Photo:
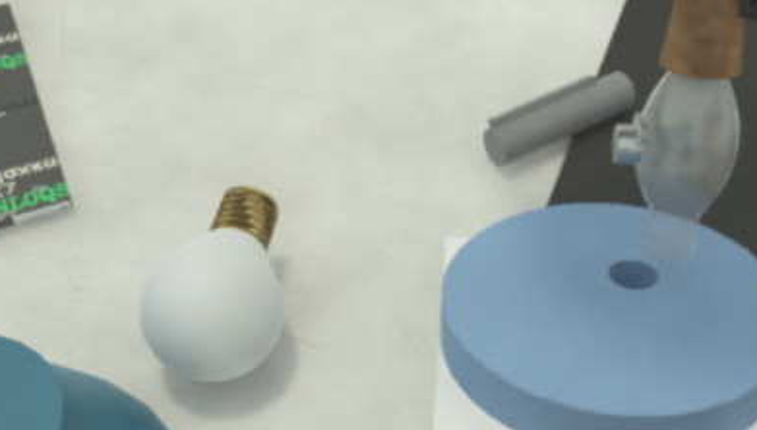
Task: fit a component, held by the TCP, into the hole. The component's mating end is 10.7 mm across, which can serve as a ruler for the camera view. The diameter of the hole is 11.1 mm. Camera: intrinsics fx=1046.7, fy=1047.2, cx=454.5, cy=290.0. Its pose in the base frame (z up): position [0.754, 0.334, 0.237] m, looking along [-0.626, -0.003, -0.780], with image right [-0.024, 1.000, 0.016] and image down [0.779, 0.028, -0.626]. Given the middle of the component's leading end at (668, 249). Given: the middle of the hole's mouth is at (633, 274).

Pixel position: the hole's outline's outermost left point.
(608, 270)

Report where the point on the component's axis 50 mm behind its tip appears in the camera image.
(708, 16)

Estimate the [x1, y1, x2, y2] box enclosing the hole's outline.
[608, 260, 659, 289]

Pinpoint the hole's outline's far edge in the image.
(636, 260)

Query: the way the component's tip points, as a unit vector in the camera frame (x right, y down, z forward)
[-0.05, 0.87, 0.50]

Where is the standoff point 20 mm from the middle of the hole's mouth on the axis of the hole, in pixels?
(645, 196)

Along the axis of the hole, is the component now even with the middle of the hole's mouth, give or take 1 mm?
no

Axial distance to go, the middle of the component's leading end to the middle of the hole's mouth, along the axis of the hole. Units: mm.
8 mm

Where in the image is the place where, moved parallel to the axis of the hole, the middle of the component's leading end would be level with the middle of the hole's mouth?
(662, 278)

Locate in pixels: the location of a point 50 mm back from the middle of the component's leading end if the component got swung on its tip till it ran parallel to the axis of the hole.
(707, 27)

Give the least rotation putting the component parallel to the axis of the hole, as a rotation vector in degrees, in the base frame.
[1, 7, 0]

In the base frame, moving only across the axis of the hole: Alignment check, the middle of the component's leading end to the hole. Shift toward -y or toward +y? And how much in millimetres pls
-y, 6 mm

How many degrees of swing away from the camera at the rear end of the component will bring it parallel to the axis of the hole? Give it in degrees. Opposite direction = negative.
-7

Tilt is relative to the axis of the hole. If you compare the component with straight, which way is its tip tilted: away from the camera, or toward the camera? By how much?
Toward the camera, 7 degrees

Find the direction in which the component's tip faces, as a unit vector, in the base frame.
[0.36, -0.03, -0.93]
